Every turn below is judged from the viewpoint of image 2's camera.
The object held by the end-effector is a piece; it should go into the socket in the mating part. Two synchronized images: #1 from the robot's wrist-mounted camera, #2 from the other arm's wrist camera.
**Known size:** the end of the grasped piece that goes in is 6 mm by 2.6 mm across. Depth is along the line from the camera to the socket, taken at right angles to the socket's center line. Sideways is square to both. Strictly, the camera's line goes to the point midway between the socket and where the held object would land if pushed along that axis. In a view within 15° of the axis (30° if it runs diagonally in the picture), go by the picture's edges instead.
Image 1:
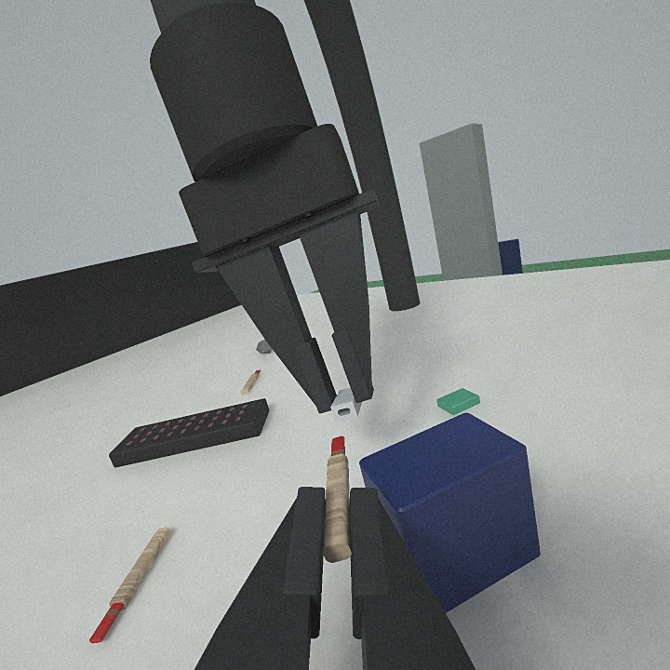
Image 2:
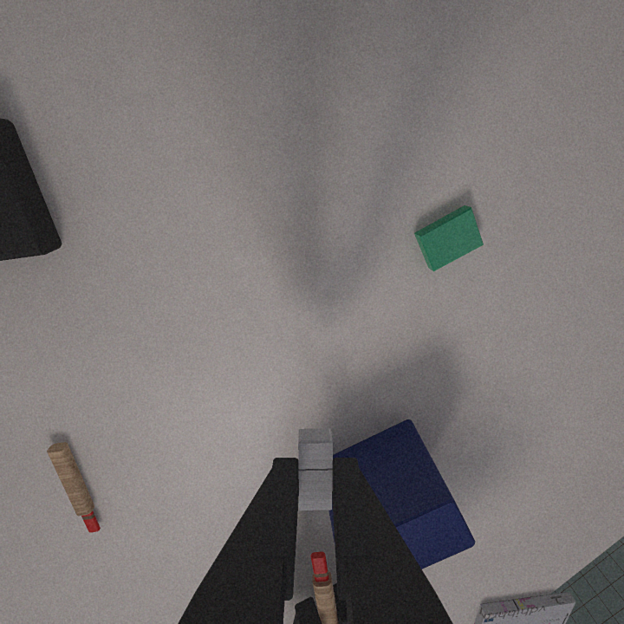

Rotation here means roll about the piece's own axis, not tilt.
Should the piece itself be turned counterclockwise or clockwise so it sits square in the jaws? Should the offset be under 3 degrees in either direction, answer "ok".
Counterclockwise
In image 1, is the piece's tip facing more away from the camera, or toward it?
Away
